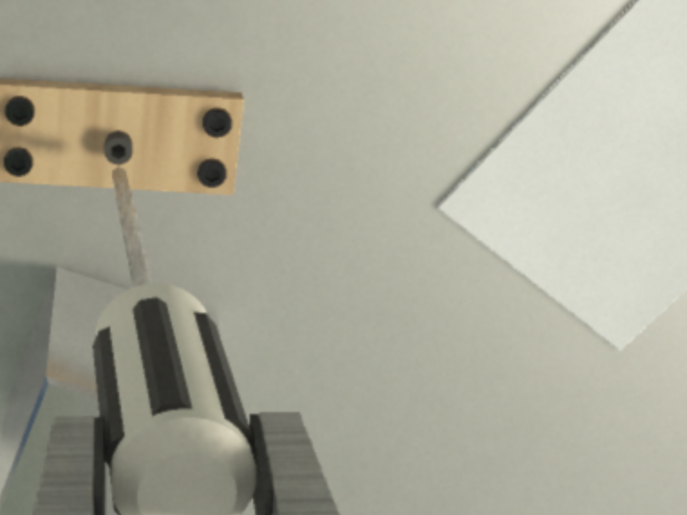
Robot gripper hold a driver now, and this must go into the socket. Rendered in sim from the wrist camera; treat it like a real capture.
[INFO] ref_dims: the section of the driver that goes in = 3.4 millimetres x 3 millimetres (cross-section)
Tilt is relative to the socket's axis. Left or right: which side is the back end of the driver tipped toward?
Right
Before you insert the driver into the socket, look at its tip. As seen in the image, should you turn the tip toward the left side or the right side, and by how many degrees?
The right side, 4 degrees
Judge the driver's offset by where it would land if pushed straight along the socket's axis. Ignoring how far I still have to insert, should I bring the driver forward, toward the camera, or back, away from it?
I should bring it forward.
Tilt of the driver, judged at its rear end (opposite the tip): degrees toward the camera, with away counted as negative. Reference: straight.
2°
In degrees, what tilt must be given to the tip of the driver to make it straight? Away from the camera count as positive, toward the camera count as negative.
-2°
